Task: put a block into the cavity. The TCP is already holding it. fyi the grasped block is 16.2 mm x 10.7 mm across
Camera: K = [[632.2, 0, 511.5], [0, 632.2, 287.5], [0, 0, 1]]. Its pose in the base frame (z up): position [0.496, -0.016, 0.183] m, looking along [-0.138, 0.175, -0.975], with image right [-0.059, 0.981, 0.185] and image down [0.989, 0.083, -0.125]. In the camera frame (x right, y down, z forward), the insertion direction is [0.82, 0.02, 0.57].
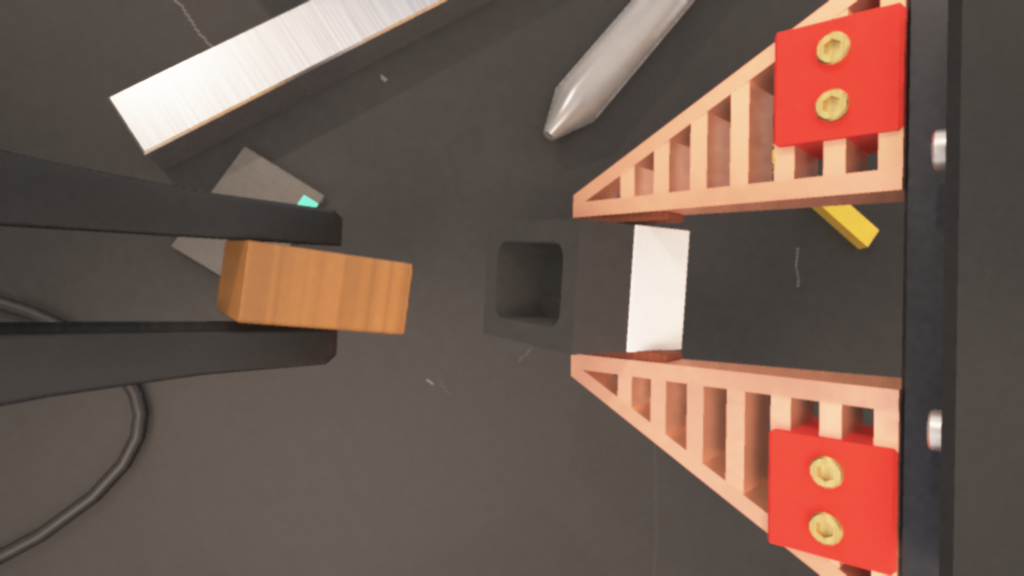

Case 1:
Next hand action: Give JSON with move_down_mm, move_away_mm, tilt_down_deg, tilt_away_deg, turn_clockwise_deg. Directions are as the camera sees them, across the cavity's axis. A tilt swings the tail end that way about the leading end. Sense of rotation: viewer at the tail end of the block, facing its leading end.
{"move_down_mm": -2.9, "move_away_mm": 2.1, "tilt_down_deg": 5, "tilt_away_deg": 0, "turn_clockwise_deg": 0}
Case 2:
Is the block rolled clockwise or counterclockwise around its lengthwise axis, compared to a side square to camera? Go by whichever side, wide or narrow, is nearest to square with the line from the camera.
Clockwise
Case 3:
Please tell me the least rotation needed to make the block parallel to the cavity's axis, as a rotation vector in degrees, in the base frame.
[0, 2, 5]
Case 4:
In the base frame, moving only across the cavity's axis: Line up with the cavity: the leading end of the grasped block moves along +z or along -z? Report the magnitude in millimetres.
-z, 1.5 mm
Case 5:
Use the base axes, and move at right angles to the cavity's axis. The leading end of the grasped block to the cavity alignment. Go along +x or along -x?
-x
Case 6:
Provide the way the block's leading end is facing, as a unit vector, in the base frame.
[-0.02, 0.91, -0.42]
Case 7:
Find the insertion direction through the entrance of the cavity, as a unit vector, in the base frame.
[-0.11, 0.91, -0.41]
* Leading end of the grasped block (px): (387, 295)
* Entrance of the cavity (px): (526, 282)
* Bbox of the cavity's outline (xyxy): [494, 240, 564, 329]
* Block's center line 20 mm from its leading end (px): (255, 280)
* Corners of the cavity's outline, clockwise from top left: (498, 240), (564, 241), (558, 329), (494, 316)
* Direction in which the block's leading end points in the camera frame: [0.82, 0.11, 0.57]
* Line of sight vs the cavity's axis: 54°
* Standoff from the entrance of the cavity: 28.8 mm
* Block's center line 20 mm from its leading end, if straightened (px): (254, 293)
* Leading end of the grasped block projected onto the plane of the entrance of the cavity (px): (532, 297)
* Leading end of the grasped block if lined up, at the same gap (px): (382, 277)
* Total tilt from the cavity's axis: 5°
